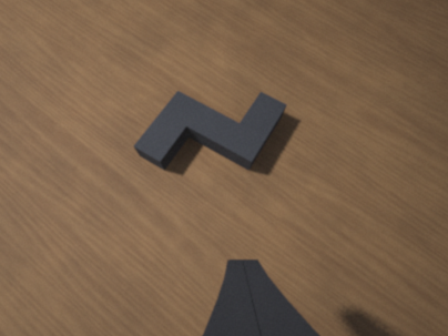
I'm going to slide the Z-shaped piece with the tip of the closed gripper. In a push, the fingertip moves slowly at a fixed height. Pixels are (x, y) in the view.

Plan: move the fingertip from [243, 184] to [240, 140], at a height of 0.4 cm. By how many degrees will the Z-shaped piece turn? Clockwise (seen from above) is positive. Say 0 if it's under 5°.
-20

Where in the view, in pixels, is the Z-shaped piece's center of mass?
[213, 130]
